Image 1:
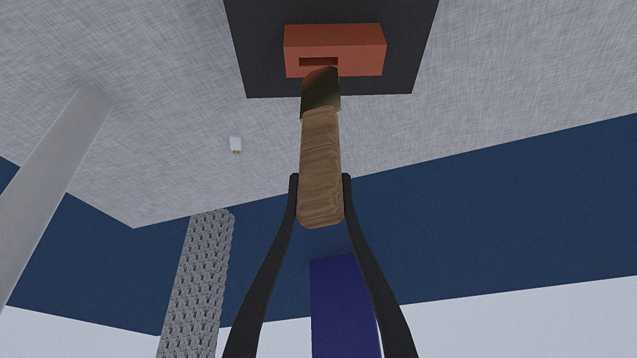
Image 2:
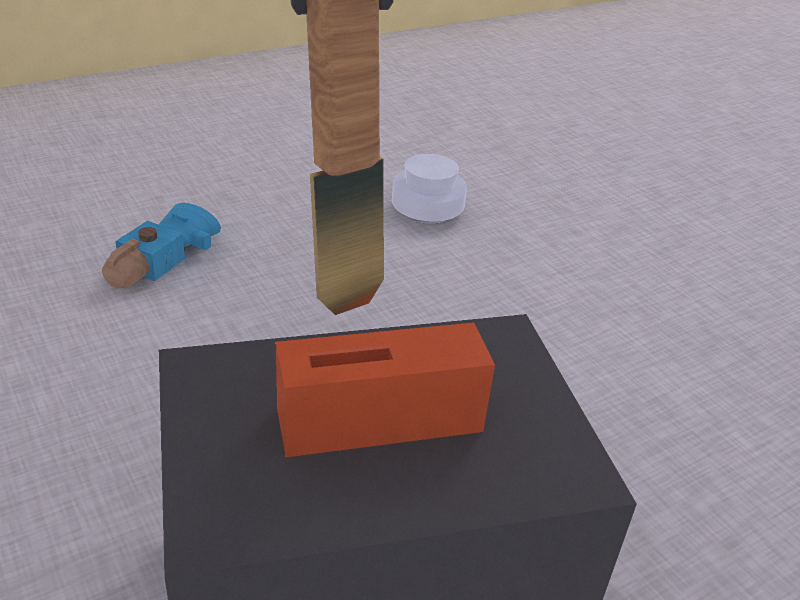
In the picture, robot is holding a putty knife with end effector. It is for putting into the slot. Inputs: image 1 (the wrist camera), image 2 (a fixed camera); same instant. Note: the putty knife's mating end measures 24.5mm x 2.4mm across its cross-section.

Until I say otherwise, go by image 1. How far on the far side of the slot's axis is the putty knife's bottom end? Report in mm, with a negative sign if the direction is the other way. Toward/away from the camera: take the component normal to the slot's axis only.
-4.6
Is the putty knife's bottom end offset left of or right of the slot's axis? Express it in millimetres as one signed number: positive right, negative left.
0.7
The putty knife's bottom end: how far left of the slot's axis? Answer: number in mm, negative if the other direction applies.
-0.7
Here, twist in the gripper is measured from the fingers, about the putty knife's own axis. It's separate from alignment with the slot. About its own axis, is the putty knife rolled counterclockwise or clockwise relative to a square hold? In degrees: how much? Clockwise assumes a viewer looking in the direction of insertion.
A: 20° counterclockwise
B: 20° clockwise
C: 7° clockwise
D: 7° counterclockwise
A
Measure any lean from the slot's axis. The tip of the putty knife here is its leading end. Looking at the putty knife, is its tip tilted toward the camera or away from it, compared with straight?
away
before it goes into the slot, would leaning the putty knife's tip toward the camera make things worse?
no
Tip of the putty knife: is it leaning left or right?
Right.
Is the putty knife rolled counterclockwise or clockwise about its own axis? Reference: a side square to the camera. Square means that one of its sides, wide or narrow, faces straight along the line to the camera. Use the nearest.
counterclockwise
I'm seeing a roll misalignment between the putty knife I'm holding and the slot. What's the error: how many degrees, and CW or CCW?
20° CCW
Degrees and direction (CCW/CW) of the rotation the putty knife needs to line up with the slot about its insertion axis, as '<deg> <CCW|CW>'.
20 CW
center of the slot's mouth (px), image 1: x=318, y=62
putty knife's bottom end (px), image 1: x=320, y=69
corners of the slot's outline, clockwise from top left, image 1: x=298, y=58, x=338, y=57, x=337, y=65, x=299, y=66
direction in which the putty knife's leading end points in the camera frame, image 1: [0.00, -0.76, 0.65]
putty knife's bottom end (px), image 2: x=351, y=308
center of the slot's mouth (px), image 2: x=351, y=356
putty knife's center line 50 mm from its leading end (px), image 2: x=347, y=172
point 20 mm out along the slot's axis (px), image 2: x=353, y=310
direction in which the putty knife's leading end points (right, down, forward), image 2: [-0.01, 0.84, 0.55]
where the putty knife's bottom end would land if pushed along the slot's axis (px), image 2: x=349, y=347
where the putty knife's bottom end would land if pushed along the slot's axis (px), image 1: x=319, y=55
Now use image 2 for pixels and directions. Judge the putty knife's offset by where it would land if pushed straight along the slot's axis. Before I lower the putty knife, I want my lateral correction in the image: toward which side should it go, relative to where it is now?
The right.
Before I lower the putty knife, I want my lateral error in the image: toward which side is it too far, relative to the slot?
The left.
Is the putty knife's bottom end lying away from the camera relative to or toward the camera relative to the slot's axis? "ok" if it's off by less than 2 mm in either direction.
away
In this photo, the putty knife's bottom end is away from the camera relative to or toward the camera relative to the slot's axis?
away
